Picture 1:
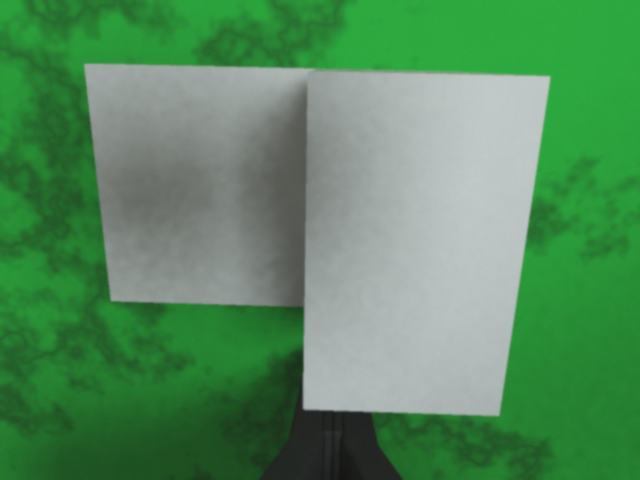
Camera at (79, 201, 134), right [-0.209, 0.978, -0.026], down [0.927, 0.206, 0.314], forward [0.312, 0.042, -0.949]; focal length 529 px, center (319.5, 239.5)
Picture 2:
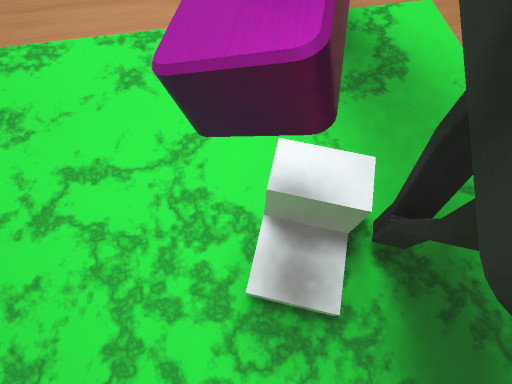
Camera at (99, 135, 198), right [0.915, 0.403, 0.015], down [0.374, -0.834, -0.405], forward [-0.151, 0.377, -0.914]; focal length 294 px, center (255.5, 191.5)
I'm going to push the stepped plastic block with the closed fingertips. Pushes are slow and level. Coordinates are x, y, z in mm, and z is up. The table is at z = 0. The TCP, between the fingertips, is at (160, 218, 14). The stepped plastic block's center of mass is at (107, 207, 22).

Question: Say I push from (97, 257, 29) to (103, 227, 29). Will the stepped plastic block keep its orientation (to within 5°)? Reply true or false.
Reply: true
